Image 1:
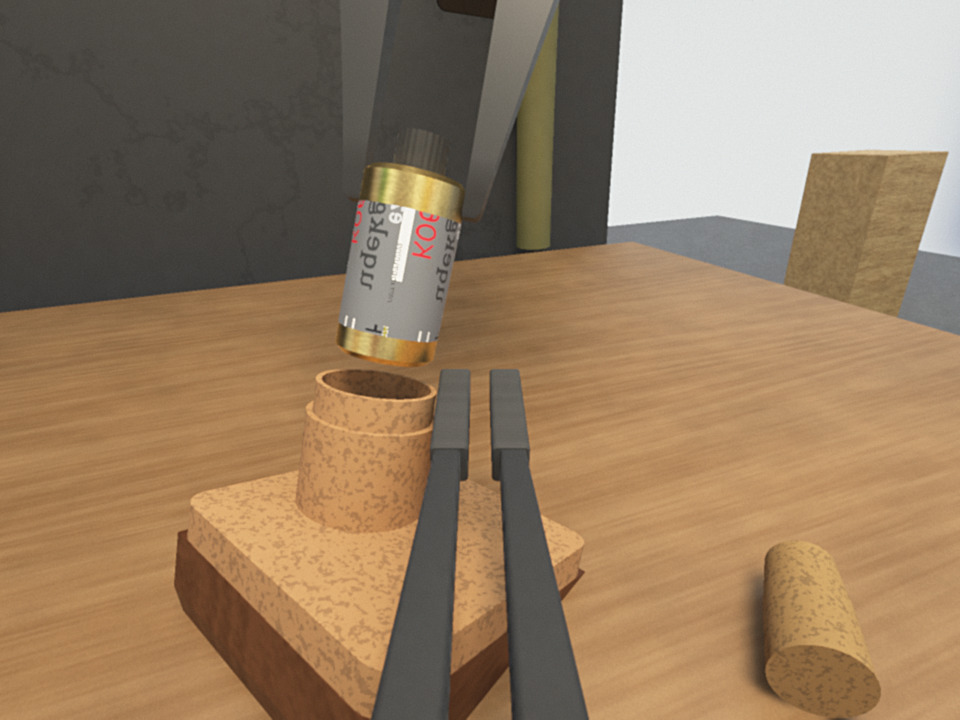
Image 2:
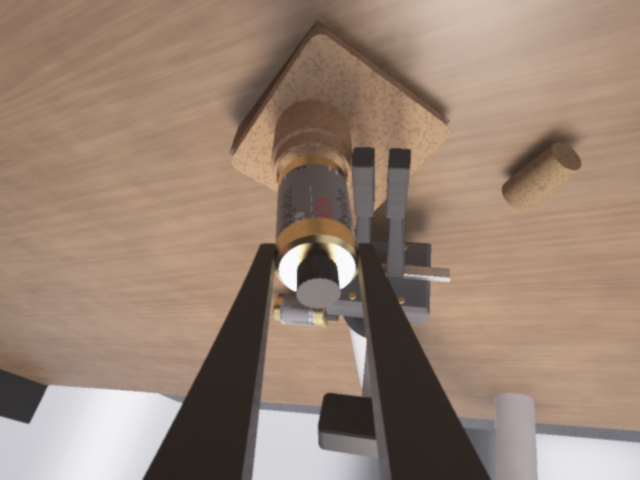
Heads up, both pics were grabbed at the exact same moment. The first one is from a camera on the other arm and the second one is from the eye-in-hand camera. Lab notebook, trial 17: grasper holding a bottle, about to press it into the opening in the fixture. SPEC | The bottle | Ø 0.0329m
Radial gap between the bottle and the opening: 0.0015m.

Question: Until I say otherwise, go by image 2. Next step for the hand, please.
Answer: Swing the bottle's rear end 2° to the left, pivoting on its leading end. Move the bottle 0.0031 m away from the viewer. Then push it straight in.
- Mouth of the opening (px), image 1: (377, 383)
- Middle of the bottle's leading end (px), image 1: (384, 355)
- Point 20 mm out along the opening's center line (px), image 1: (386, 324)
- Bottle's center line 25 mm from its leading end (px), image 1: (398, 281)
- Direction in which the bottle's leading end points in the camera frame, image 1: [-0.21, 0.97, 0.16]
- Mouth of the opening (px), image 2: (312, 177)
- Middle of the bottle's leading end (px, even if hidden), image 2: (312, 183)
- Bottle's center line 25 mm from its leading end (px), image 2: (314, 215)
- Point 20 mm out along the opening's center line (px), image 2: (311, 201)
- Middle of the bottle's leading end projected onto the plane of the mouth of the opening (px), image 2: (312, 172)
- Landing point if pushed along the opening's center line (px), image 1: (380, 381)
